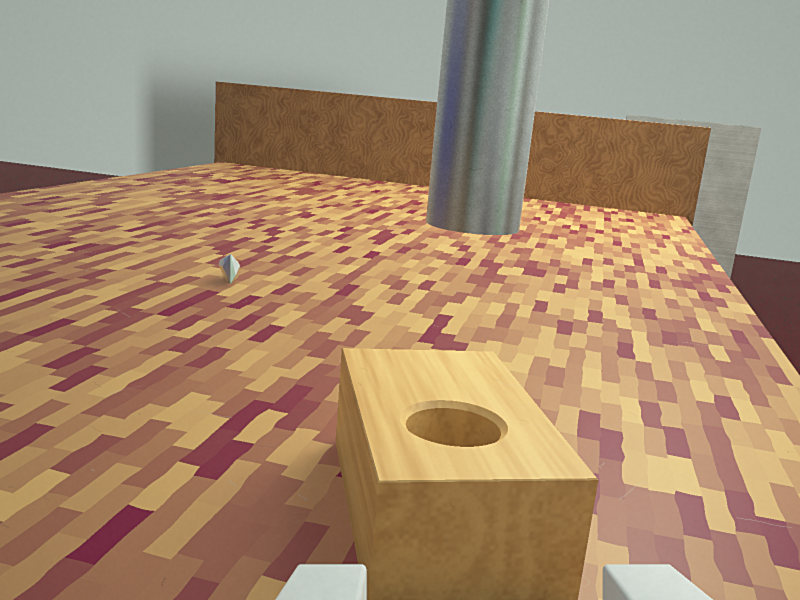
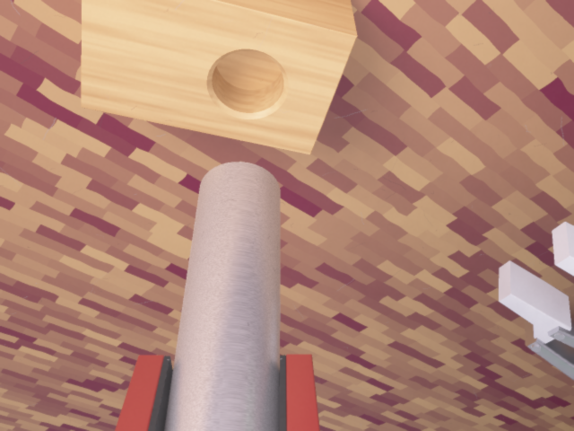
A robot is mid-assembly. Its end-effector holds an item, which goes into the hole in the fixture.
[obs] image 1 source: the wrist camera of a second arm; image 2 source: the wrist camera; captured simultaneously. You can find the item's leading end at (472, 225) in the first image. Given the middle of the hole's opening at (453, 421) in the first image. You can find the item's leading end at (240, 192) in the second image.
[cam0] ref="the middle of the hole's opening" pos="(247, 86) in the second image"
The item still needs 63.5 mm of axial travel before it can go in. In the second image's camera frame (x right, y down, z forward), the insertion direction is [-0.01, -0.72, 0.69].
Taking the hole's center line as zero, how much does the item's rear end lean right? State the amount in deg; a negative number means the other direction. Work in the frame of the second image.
0

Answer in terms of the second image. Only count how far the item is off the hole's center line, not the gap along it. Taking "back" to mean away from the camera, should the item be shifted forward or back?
forward

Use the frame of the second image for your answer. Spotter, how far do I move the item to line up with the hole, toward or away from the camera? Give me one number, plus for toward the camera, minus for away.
+1.2 mm

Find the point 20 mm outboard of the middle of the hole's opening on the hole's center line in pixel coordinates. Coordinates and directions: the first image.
(460, 363)

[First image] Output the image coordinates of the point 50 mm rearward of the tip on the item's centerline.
(492, 48)

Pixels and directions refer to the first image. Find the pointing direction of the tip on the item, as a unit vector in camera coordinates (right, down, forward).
[-0.09, 0.96, 0.27]

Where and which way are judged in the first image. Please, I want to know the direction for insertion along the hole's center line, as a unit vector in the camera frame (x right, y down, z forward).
[-0.09, 0.96, 0.27]

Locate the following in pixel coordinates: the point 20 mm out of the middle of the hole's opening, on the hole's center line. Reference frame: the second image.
(245, 114)

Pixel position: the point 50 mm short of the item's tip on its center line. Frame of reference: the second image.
(231, 314)

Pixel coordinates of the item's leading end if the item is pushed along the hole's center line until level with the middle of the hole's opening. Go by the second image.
(247, 88)

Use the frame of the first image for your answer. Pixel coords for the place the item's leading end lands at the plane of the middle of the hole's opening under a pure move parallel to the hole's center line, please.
(450, 422)
